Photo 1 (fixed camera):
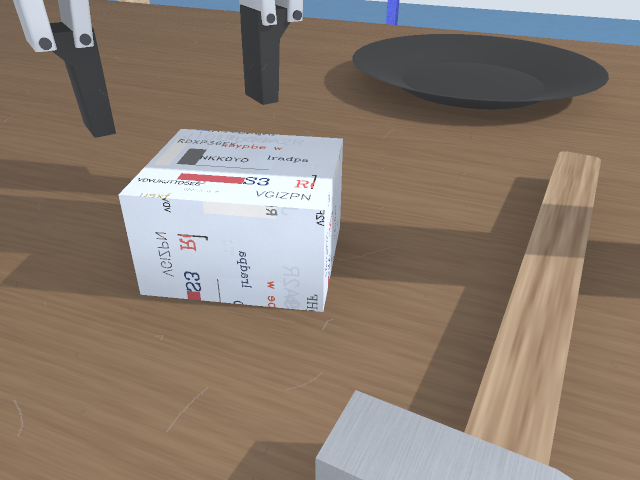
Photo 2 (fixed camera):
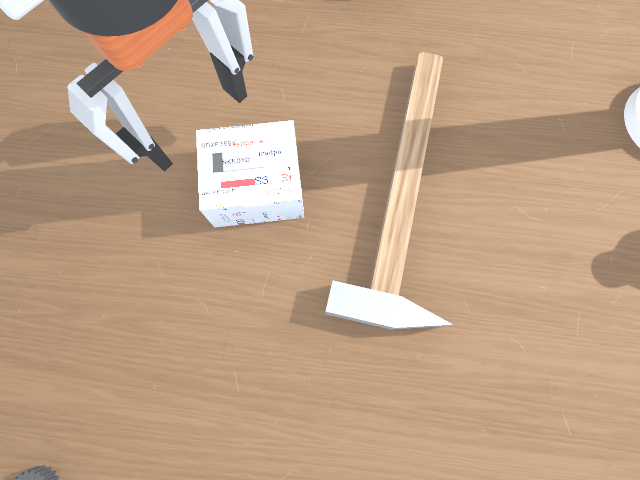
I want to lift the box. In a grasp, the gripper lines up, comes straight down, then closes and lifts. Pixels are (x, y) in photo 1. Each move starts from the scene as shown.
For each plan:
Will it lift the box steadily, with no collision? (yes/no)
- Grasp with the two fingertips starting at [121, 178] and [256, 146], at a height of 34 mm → no
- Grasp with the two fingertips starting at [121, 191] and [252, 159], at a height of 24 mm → no
